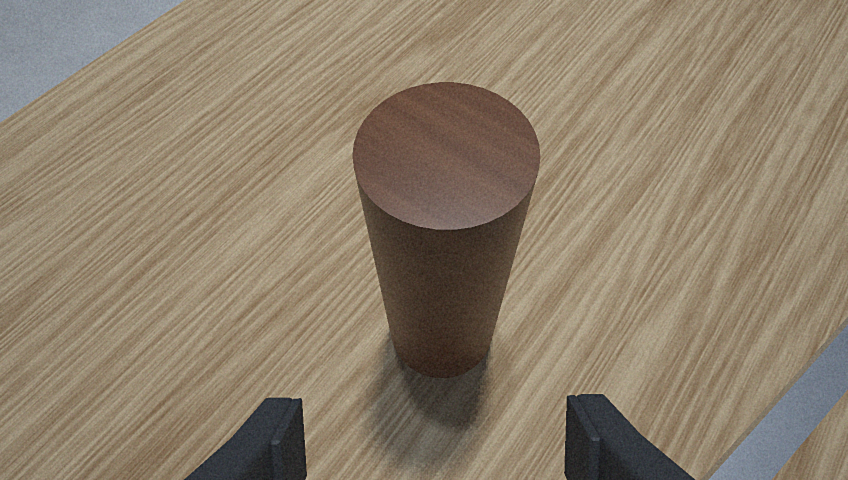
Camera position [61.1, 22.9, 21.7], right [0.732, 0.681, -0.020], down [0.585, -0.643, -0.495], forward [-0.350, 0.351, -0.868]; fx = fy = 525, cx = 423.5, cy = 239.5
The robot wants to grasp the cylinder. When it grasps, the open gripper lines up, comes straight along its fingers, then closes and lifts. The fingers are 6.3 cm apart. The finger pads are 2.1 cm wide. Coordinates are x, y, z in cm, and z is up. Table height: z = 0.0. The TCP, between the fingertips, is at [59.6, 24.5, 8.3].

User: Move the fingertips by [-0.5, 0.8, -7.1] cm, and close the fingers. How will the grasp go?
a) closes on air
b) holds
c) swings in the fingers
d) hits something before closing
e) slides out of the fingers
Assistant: a

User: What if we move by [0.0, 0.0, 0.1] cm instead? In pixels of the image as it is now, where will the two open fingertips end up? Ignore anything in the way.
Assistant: [302, 434] and [564, 432]

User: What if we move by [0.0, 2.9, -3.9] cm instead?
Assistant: [399, 387] and [592, 385]

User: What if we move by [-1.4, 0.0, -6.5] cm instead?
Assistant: [319, 440] and [494, 438]
